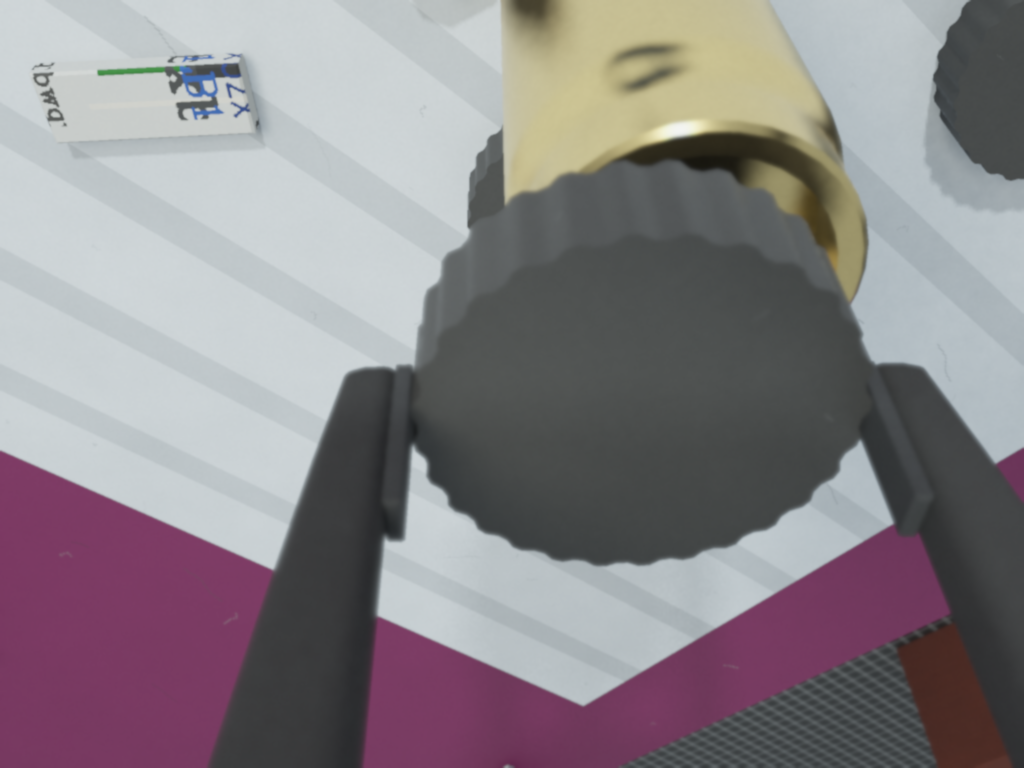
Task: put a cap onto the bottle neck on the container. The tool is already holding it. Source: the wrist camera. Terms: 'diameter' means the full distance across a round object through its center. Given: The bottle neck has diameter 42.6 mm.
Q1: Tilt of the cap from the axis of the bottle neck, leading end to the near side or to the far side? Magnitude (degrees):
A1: 0°
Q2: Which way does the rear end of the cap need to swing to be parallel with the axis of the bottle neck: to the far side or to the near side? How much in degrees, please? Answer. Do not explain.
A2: 0°
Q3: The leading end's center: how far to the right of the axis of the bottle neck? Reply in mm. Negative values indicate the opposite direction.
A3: -9
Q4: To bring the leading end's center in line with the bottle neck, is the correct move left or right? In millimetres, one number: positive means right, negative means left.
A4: 9
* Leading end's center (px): (626, 347)
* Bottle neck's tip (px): (693, 282)
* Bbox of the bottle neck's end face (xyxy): [529, 132, 861, 401]
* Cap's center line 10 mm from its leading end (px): (636, 406)
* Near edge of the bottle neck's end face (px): (668, 137)
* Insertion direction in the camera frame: [-0.02, -0.68, 0.73]
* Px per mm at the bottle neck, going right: 8.3
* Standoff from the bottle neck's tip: 10 mm
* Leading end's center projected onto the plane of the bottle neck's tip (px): (617, 293)
